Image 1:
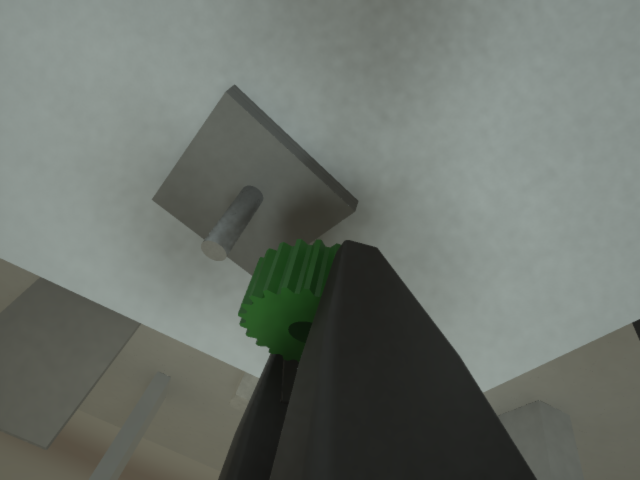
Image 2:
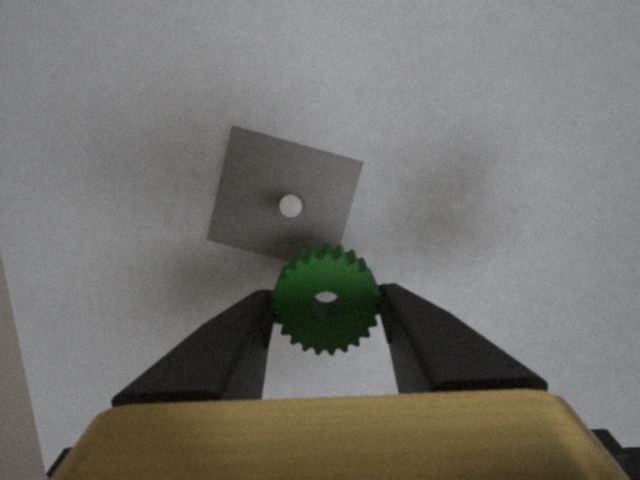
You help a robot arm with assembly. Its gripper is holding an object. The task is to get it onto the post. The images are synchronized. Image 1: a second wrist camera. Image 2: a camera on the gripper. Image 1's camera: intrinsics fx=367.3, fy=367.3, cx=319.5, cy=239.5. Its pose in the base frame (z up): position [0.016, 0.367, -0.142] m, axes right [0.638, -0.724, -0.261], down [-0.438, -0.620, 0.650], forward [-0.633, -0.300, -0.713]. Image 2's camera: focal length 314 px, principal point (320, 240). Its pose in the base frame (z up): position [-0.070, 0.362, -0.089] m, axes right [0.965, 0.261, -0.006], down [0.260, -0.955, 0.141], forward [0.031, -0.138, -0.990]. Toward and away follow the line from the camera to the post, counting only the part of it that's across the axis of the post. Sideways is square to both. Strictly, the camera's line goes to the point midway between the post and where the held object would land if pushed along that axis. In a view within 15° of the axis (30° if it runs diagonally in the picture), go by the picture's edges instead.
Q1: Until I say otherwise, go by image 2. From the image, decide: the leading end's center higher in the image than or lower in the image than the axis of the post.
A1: lower
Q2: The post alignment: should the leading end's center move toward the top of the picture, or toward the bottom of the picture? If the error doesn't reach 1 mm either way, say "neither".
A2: up
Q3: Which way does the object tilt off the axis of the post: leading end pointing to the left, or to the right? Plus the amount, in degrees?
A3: 1° right
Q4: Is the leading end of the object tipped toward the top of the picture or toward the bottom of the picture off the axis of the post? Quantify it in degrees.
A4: 6° up
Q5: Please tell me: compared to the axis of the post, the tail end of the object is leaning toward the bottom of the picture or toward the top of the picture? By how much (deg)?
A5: 6° down
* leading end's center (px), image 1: (319, 285)
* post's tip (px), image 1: (213, 251)
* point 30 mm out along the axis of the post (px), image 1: (159, 328)
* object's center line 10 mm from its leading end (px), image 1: (313, 314)
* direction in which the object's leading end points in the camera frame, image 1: [0.18, -0.70, 0.69]
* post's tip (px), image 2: (290, 206)
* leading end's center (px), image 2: (326, 289)
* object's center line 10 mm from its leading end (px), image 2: (326, 299)
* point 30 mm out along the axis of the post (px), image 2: (280, 209)
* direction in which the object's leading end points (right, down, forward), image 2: [0.02, -0.24, 0.97]
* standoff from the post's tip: 4 mm
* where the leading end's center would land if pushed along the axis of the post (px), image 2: (326, 286)
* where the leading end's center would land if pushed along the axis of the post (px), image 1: (322, 277)
